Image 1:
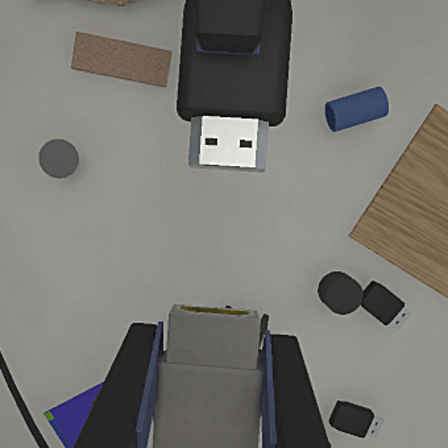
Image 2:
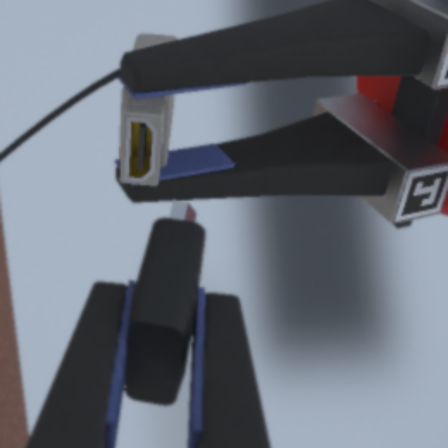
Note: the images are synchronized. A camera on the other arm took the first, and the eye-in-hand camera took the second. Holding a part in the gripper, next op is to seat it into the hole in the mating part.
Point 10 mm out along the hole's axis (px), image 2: (136, 174)
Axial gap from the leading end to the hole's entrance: 28.5 mm
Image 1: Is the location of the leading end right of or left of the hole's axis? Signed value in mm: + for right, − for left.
0.2
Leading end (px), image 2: (182, 231)
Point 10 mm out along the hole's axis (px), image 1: (218, 262)
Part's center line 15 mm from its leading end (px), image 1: (232, 86)
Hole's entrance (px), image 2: (140, 150)
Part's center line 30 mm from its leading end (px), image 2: (156, 348)
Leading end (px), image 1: (226, 168)
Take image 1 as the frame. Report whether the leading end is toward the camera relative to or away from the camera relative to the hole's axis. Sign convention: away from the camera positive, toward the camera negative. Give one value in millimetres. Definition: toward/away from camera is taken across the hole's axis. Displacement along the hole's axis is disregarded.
-10.5
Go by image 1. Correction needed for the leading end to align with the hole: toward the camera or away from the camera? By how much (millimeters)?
Away, 10.5 mm
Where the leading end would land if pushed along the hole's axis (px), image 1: (215, 323)
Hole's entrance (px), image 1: (215, 311)
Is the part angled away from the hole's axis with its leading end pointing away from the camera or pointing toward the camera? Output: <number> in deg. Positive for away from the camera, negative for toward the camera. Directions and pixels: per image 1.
-5.0
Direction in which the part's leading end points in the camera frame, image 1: [-0.07, 1.00, -0.01]
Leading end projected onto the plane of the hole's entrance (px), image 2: (188, 154)
